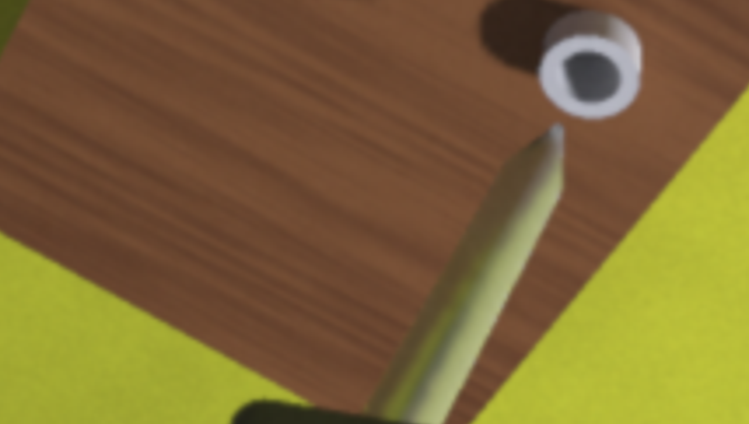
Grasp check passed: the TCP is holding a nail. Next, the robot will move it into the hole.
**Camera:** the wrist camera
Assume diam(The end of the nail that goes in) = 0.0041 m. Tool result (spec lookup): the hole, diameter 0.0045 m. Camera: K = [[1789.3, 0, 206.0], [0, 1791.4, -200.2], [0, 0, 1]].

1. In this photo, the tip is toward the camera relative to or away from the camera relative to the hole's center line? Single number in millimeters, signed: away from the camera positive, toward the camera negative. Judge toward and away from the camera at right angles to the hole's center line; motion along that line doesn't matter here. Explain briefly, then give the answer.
Tip at [559, 127], hole at [589, 77]
Gap along the axis ≈ 6.3 mm
Pushed straight in, it lands at [564, 76]
Its miss has a component of 2.2 px away from the camera
Scale that way ≈ 11.68 px/mm
Offset = 2.2 / 11.68 = 0.2 mm
Answer: 0.2

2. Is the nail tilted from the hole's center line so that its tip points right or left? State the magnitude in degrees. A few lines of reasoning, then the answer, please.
Tip at [559, 127]
20 mm back along its center line: [457, 315]
If it were straight, that would be at [538, 327]
The difference has a component of 82.0 px left
At about 17.14 px/mm, that's 82.0 / 17.14 = 4.8 mm
Its tail end leans asin(4.8 / 20) = 14° that way, so its tip points right
Answer: 14 deg right

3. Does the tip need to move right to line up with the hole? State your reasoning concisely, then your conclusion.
Tip at [559, 127], hole at [589, 77]
Gap along the axis ≈ 6.3 mm
Pushed straight in, it lands at [564, 76]
Its miss has a component of 24.6 px left
Scale that way ≈ 14.3 px/mm
Offset = 24.6 / 14.3 = 1.7 mm
Answer: yes

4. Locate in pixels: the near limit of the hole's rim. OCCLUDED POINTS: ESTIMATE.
[592, 51]

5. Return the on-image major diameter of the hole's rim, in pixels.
64

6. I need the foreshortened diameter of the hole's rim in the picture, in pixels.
52

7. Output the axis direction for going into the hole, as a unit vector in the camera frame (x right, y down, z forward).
[0.23, -0.43, 0.87]

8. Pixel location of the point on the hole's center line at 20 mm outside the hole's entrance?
[574, 259]

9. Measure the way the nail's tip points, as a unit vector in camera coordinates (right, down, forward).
[0.46, -0.42, 0.78]
